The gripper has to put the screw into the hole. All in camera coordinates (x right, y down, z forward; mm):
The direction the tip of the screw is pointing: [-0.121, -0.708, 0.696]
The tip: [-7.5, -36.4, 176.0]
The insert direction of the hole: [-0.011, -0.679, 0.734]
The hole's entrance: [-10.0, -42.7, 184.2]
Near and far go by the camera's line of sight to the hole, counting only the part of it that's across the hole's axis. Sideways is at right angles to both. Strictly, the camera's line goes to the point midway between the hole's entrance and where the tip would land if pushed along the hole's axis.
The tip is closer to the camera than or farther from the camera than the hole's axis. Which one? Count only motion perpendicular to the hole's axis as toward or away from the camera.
closer
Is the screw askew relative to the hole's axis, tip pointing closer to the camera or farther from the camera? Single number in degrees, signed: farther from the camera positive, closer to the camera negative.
-2
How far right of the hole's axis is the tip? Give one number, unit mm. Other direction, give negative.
+2.2
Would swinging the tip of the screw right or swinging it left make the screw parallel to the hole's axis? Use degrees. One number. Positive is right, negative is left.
+7
